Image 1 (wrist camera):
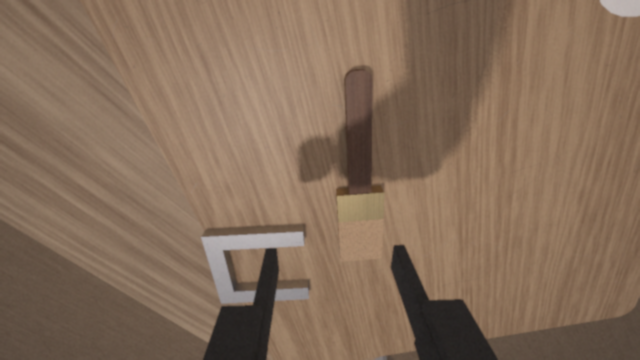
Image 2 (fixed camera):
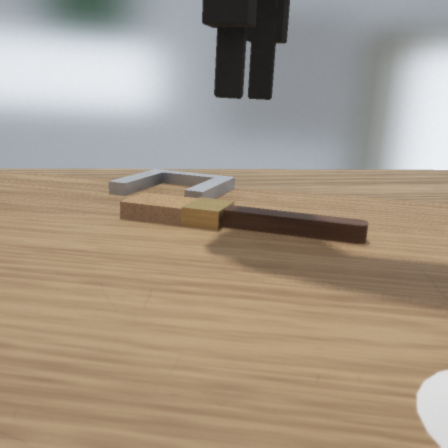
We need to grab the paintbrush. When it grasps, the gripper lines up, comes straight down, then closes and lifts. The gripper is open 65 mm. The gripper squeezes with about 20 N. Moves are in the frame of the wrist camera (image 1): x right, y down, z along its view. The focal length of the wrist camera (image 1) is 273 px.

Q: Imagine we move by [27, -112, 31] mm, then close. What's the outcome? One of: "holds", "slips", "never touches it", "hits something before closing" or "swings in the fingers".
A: holds

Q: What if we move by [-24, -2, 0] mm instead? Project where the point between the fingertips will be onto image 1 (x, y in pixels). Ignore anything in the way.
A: [293, 252]

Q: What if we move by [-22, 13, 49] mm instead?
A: [302, 256]
